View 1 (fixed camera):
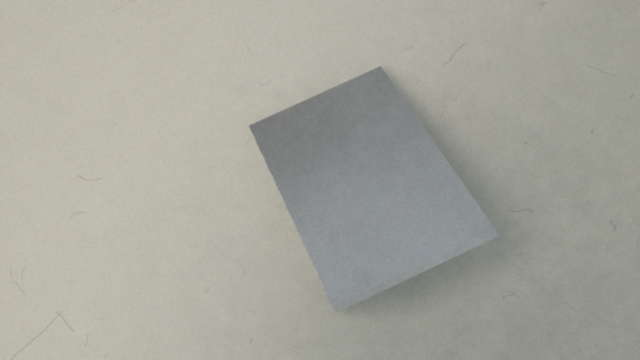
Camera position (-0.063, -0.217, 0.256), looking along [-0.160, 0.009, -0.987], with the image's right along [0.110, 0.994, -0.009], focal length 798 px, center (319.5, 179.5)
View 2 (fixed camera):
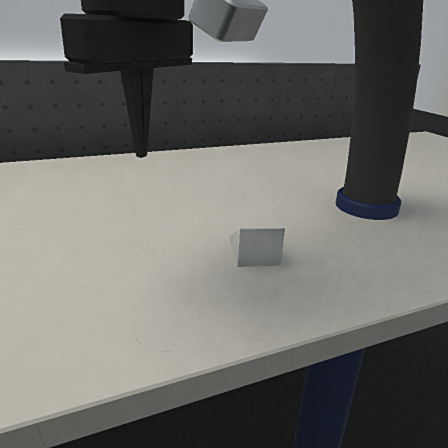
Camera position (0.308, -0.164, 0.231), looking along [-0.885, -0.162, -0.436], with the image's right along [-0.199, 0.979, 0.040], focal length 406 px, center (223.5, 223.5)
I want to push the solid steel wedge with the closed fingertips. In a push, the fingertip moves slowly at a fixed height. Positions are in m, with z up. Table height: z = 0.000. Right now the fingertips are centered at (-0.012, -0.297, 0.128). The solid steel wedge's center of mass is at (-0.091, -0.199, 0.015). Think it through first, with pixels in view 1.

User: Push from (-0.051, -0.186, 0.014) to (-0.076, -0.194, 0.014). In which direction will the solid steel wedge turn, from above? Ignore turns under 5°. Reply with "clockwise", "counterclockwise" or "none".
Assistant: Center of mass: (373, 208)
Path: (435, 336) to (396, 256)
The line of the push goes through the center of mass.
That leaves almost no lever to turn it.
Answer: none
